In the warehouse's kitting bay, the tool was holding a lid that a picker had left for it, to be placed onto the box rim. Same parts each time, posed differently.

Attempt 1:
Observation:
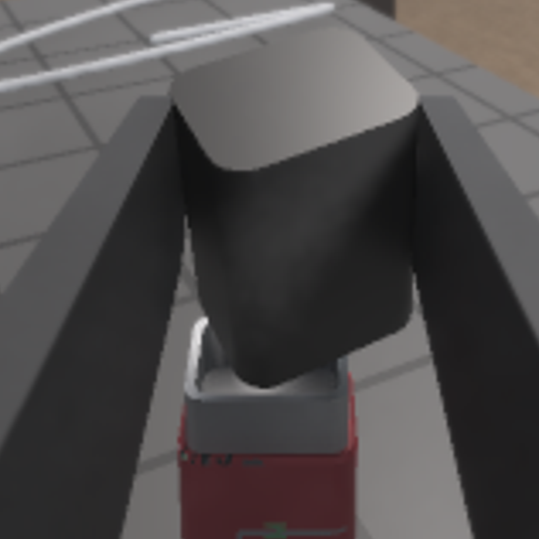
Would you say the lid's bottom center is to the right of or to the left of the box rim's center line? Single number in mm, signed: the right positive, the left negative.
5

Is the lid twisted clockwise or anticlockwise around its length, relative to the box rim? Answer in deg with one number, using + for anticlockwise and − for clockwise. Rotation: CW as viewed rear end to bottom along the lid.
26

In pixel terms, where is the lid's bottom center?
(303, 302)

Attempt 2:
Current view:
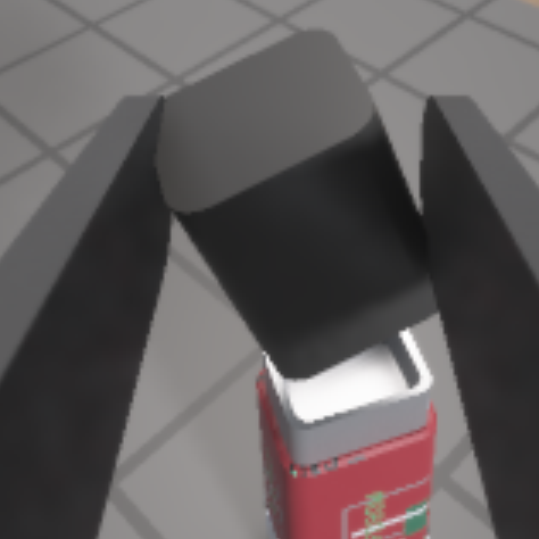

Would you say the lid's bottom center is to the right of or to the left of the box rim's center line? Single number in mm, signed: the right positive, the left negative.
0

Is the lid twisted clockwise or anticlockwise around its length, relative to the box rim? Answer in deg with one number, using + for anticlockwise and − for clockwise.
-1

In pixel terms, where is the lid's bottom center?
(345, 287)

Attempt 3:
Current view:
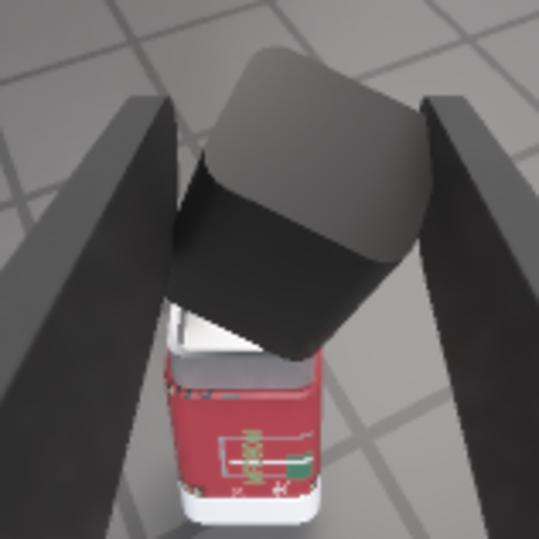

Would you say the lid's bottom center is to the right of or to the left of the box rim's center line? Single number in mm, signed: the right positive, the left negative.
2

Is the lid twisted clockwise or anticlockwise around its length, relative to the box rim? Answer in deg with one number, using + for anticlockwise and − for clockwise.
-19

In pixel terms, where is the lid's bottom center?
(255, 265)

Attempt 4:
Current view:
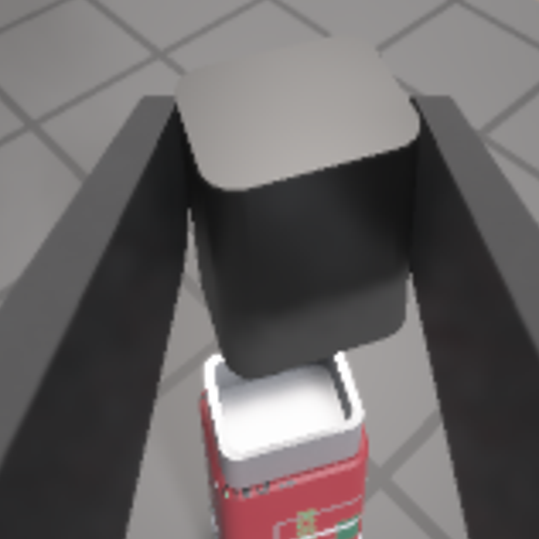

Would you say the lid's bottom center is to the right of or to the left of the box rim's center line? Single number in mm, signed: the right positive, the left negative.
3

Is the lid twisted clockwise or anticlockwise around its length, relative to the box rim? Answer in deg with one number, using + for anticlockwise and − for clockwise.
3

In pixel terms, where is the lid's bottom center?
(300, 294)

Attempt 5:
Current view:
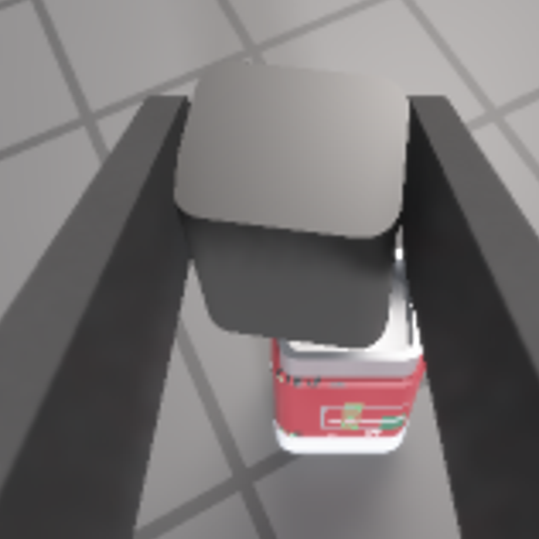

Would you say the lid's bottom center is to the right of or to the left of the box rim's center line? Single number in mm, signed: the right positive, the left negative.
-7

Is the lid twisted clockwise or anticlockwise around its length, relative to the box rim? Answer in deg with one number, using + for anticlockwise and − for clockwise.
-9

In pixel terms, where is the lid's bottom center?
(302, 268)

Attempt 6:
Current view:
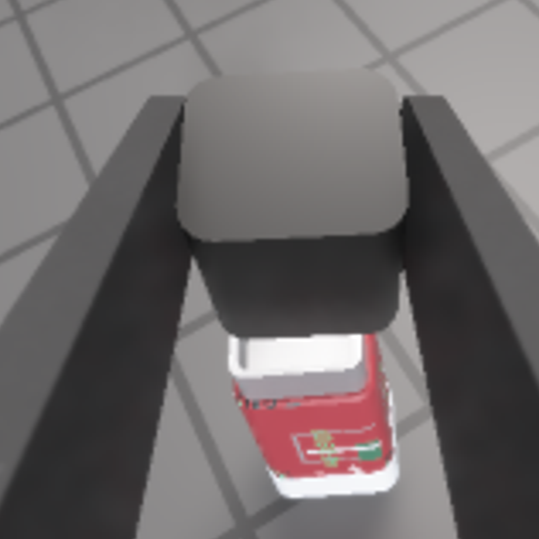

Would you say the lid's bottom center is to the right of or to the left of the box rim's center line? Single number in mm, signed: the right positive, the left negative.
4

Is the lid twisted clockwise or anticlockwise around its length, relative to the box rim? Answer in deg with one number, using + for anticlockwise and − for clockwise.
0

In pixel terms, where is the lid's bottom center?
(306, 263)

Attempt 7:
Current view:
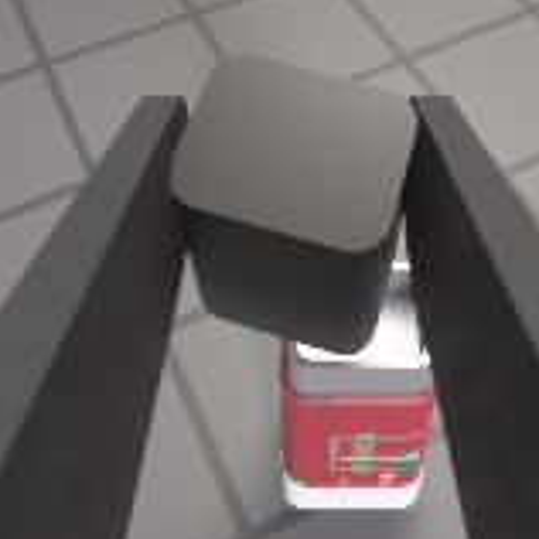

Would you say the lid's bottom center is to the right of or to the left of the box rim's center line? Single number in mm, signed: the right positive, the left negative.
-9

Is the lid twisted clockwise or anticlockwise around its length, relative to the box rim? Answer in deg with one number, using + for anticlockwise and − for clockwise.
-17

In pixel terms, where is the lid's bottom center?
(299, 267)

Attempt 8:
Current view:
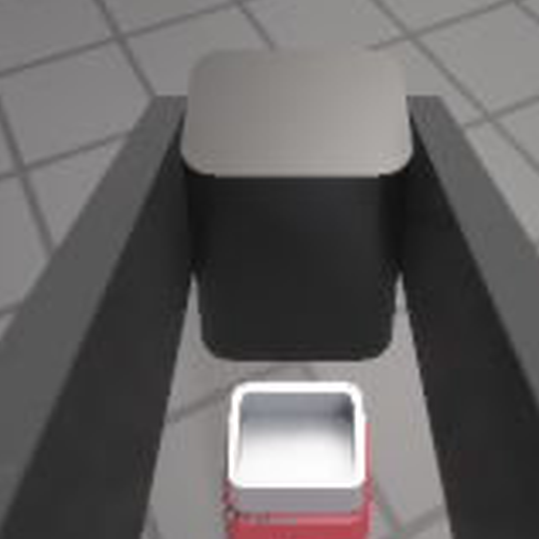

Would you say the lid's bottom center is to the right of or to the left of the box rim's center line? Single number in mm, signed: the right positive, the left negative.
0

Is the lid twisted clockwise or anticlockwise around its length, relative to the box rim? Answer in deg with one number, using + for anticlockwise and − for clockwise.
0

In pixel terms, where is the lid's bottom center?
(296, 293)
